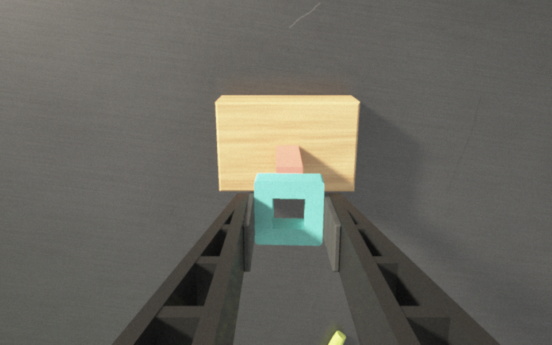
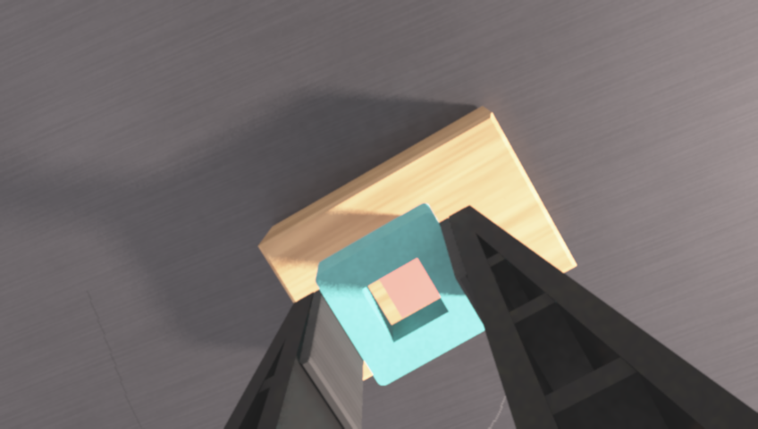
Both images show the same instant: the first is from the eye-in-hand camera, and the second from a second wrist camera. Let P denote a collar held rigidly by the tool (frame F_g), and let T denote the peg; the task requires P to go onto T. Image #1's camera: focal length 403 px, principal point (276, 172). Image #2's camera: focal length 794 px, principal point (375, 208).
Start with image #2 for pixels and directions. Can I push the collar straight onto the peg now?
Not yet. Swing the collar's back end 3 degrees left, pivoting on its leading end. Shift the collar 2 mm right and 4 mm to the far side. Then push it straight on.
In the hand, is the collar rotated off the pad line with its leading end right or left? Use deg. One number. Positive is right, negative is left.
-3
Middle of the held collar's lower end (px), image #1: (289, 203)
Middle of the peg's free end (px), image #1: (289, 179)
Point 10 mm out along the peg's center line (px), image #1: (290, 189)
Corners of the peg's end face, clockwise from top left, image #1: (276, 167), (302, 167), (302, 192), (276, 192)
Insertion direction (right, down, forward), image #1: [0.00, -0.31, 0.95]
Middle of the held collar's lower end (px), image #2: (402, 285)
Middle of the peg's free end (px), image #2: (411, 284)
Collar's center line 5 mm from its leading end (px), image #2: (404, 294)
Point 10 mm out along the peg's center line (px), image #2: (412, 302)
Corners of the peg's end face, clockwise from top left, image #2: (376, 275), (421, 250), (446, 293), (402, 318)
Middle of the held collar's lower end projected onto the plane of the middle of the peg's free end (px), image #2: (402, 265)
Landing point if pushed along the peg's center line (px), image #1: (288, 190)
